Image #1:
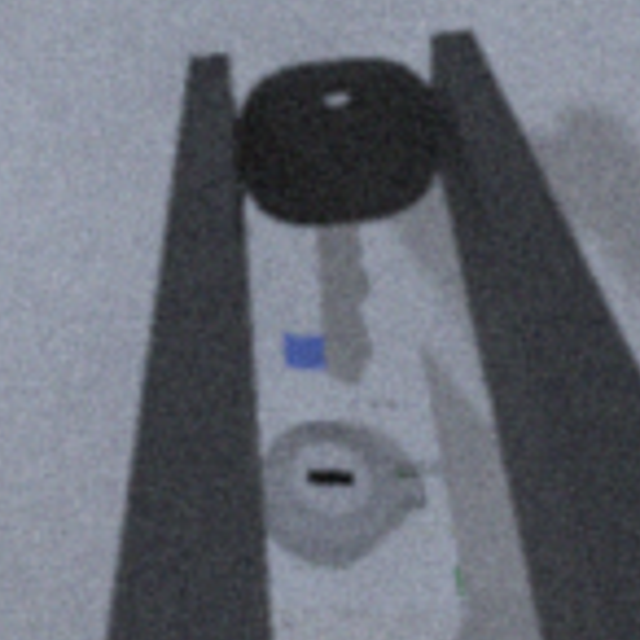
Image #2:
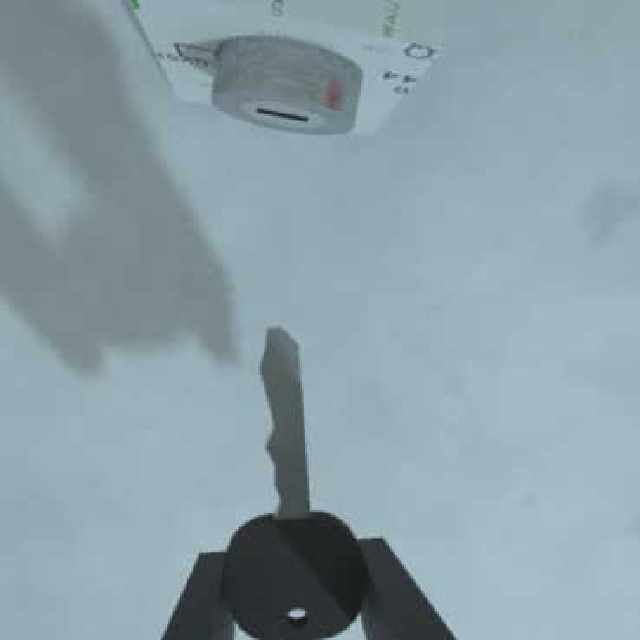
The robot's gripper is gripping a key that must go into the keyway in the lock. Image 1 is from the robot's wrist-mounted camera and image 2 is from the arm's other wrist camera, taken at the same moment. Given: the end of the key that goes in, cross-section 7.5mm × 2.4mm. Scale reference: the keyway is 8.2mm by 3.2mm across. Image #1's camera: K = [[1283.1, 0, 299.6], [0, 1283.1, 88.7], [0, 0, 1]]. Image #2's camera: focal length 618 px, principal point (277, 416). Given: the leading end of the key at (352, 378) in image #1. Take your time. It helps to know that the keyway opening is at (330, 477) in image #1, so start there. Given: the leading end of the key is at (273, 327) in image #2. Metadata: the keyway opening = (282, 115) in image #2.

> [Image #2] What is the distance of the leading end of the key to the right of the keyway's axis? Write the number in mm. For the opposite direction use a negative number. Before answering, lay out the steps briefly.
Tip at (273, 327), keyway at (282, 115)
Gap along the axis ≈ 32.6 mm
Pushed straight in, it lands at (309, 111)
Its miss has a component of 26.2 px to the right
Scale that way ≈ 6.51 px/mm
Offset = 26.2 / 6.51 = 4.0 mm
Final answer: +4.0
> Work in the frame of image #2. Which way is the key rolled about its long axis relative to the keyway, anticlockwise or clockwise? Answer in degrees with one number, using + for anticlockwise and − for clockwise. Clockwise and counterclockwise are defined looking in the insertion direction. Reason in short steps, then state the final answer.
Across its tip, its midline runs from (266, 328) to (280, 326)
Matched to the keyway, that would run from (266, 328) to (280, 326)
So it's rolled about 0°
Final answer: 0
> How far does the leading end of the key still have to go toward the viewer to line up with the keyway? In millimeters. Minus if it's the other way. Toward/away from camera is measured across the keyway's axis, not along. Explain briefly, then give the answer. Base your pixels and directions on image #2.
Image #2: tip at (273, 327), keyway at (282, 115)
Image #1: tip at (352, 378), keyway at (330, 477)
Let g be the gap along the axis, d the offset away from image #2's camera, and s the offset to the right in image #2
s ≈ 4.0 mm
In image #2 it looks 30.7 mm out along the axis: 0.98 g + 0.21 d = 30.7
In image #1 it looks 14.1 mm out along the axis: 0.59 g + 0.74 d - 0.31 s = 14.1
Solving: g = 32.4 mm, d = -5.1 mm
Final answer: -5.1
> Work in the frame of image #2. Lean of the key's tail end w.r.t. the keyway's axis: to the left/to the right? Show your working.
Tip at (273, 327)
50 mm back along its center line: (296, 601)
If it were straight, that would be at (227, 602)
The difference has a component of 67.6 px to the right
At about 5.5 px/mm, that's 67.6 / 5.5 = 12.3 mm
Its tail end leans asin(12.3 / 50) = 14° that way, so its tip points to the left
Final answer: right
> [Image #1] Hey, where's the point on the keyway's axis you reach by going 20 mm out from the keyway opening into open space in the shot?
(356, 403)
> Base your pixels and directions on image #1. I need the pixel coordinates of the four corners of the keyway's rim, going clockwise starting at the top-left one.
(305, 468), (354, 470), (356, 487), (307, 485)
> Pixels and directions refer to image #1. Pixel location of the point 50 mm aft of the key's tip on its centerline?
(337, 115)
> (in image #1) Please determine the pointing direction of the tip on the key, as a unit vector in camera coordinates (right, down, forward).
[0.06, 0.78, 0.63]
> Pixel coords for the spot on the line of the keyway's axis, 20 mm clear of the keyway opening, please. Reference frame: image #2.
(262, 244)
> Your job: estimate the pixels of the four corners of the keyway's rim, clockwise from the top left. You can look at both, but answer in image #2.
(256, 107), (309, 117), (307, 122), (257, 112)
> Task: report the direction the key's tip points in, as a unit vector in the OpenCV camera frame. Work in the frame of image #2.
[-0.08, -0.96, -0.26]
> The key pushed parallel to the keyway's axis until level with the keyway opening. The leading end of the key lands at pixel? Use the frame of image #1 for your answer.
(310, 505)
